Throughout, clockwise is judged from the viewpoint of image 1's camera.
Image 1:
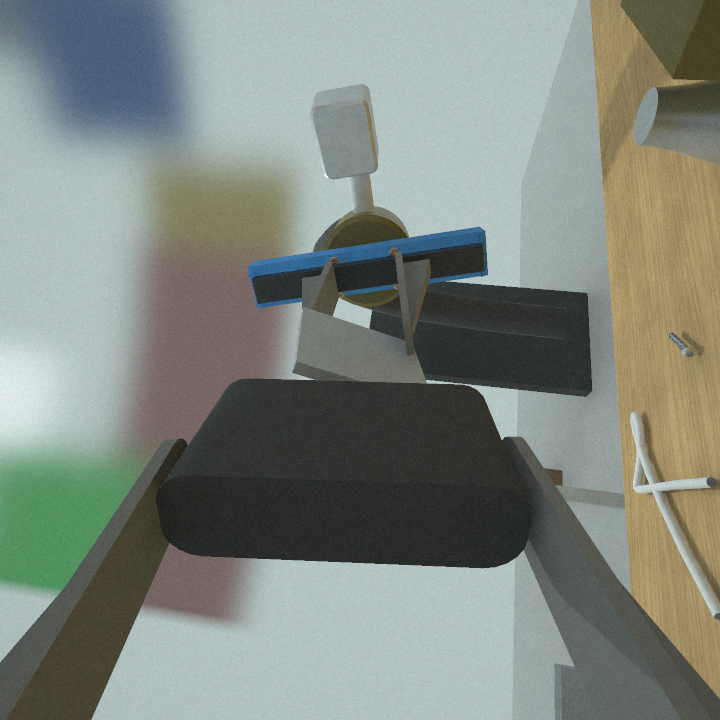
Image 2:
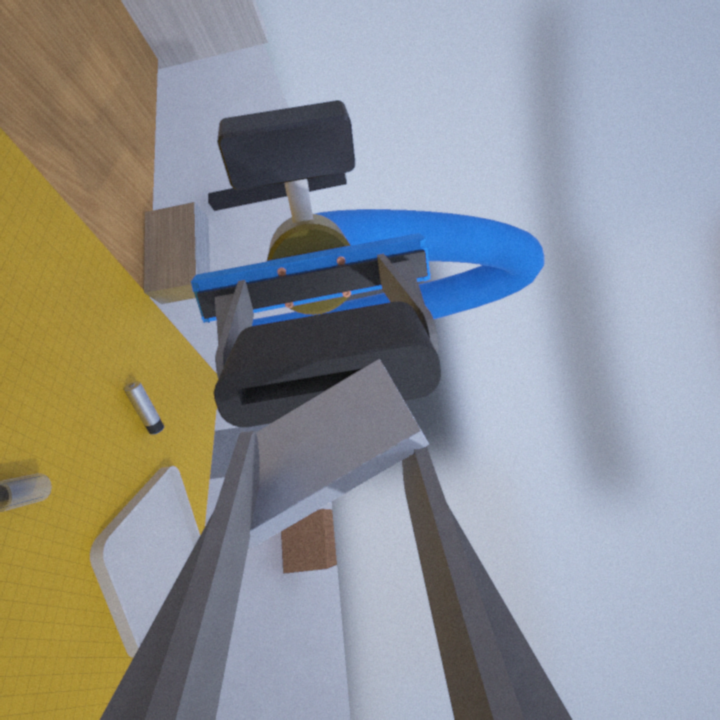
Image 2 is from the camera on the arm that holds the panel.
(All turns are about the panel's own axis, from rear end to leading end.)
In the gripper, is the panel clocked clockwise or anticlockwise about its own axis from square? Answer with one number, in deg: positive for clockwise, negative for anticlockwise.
30

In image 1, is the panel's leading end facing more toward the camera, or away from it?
Toward

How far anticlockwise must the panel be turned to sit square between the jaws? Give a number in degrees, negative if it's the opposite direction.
30
